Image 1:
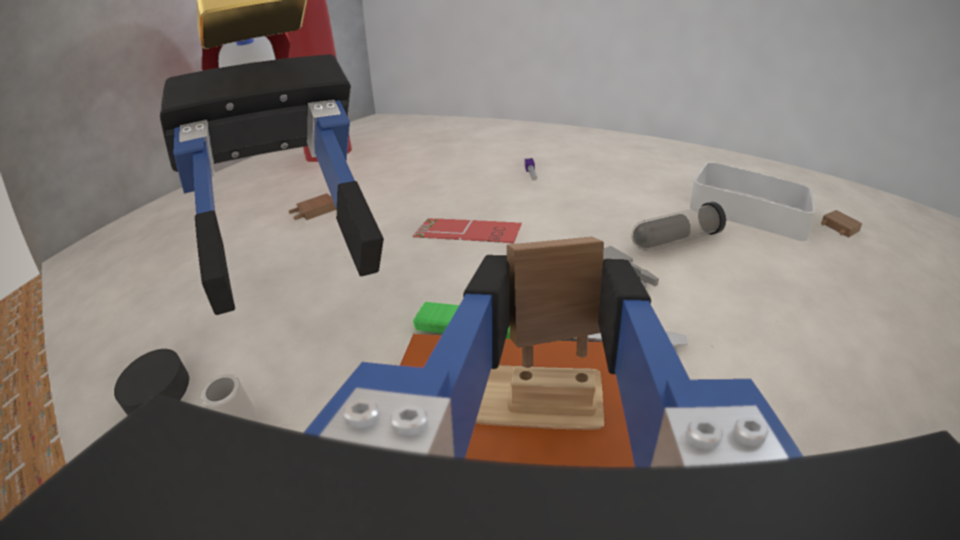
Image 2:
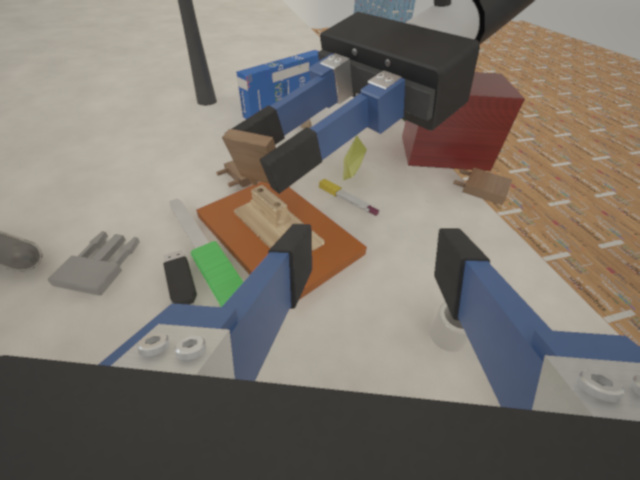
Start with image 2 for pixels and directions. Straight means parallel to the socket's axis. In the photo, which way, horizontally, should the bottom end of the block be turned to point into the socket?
Left

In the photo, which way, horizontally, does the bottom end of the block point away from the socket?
Right

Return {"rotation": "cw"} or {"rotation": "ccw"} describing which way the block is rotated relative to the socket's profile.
{"rotation": "ccw"}

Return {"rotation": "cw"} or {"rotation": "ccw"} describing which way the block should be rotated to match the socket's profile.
{"rotation": "cw"}

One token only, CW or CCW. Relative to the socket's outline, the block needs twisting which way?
CW

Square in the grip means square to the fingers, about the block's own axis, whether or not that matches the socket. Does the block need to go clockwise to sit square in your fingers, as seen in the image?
Yes

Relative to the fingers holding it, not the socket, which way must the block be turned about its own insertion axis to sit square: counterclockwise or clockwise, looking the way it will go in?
Clockwise

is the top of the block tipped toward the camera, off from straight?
yes
